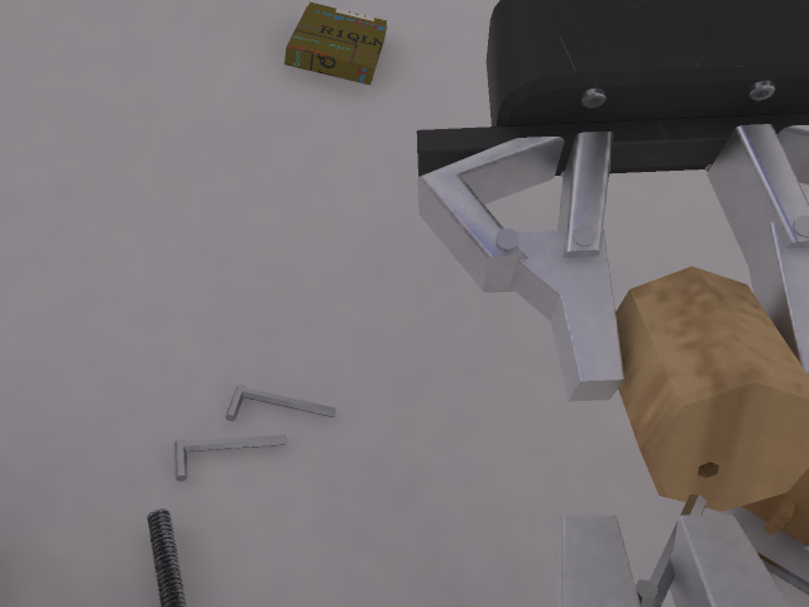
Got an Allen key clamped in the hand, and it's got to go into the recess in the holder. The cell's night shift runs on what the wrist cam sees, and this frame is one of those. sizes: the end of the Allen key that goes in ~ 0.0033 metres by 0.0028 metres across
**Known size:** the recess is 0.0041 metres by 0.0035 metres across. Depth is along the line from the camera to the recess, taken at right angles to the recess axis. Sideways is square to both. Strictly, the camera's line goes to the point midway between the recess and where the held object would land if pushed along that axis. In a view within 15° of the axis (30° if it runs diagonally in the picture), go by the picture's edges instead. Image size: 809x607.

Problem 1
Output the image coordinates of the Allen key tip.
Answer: [697, 500]

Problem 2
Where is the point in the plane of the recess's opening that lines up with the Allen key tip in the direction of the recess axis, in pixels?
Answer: [686, 471]

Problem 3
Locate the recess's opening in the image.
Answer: [708, 470]

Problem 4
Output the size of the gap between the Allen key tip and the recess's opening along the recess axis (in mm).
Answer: 6.8 mm

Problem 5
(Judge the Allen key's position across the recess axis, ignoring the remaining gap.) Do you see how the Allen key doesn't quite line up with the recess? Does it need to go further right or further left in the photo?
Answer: It needs to go further right.

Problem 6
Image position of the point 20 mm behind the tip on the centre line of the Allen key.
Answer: [659, 584]

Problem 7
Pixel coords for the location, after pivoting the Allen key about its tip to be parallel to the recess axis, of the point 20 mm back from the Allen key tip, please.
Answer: [738, 601]

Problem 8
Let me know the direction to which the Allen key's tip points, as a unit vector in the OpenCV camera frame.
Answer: [0.54, -0.48, 0.69]

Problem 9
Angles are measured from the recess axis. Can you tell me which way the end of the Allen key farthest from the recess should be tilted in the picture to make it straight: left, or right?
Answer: Right

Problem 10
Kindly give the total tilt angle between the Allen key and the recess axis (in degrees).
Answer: 33°
